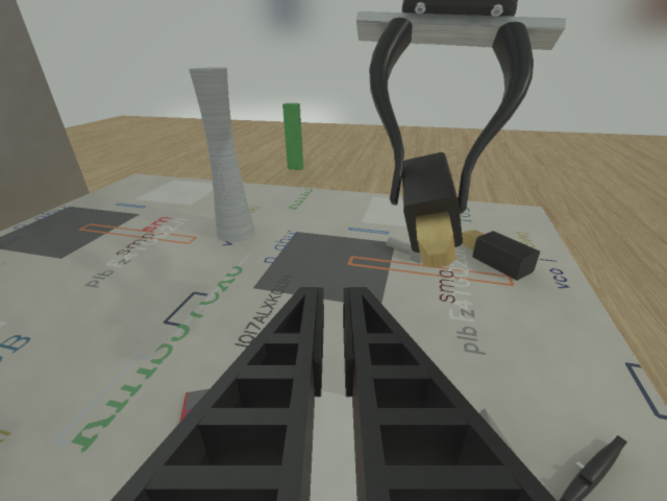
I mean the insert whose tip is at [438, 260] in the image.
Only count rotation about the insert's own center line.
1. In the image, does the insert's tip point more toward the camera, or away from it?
toward

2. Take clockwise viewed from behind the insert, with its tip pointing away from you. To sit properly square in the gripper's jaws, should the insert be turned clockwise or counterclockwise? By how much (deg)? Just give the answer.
18° counterclockwise

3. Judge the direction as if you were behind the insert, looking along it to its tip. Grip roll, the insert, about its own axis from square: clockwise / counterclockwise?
clockwise
